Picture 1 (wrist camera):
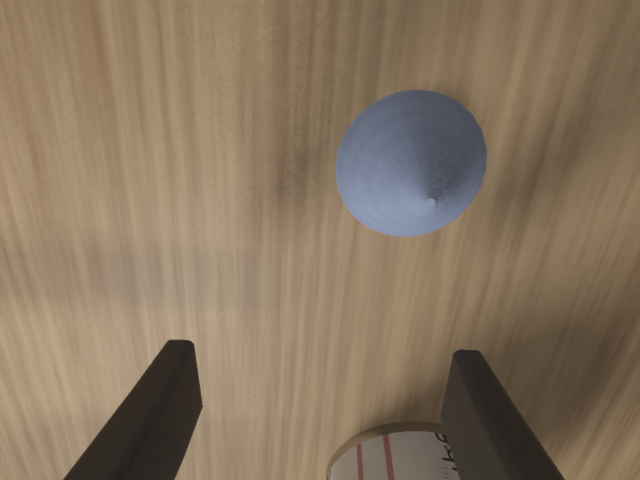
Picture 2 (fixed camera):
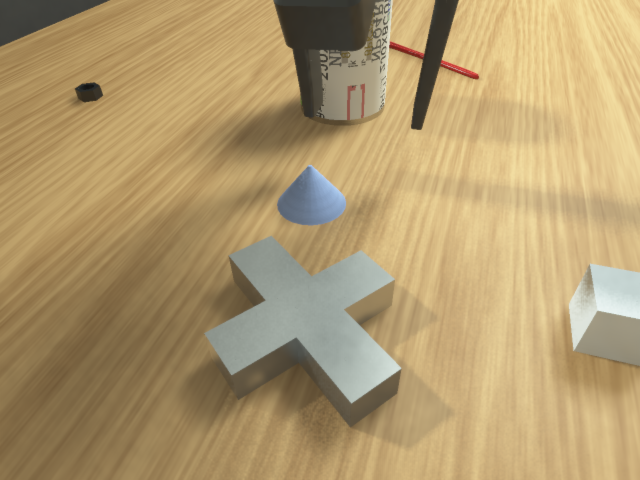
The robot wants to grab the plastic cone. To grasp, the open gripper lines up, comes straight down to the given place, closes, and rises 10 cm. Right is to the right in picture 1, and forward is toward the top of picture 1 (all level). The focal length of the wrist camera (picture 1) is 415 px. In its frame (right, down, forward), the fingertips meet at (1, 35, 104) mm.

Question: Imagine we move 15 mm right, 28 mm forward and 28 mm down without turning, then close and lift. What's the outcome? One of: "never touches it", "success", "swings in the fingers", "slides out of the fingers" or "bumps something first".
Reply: slides out of the fingers

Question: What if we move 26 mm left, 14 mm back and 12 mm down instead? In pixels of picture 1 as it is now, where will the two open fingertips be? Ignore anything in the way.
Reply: (128, 379) and (339, 387)

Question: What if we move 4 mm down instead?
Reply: (203, 364) and (442, 373)

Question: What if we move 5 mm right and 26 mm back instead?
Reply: (230, 448) and (453, 457)

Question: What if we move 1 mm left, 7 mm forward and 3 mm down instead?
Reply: (193, 347) and (441, 356)

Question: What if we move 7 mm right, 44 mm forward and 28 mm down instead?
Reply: (235, 175) and (469, 182)
